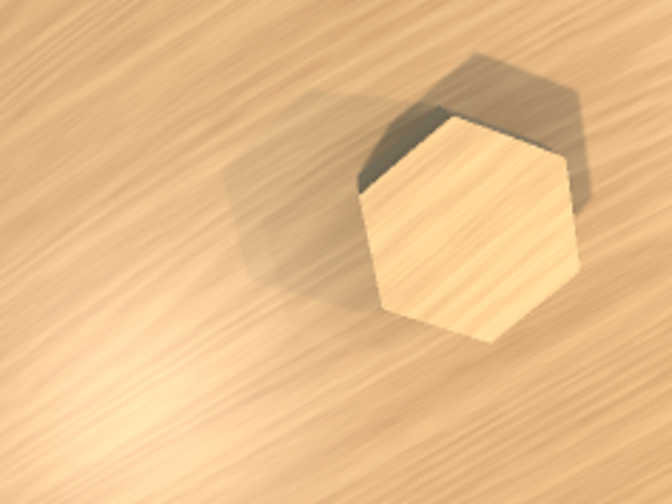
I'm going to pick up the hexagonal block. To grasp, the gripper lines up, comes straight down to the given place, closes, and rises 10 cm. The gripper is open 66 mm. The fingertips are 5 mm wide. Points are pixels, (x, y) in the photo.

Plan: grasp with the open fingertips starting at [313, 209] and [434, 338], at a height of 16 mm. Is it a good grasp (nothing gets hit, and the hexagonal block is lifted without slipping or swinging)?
No.
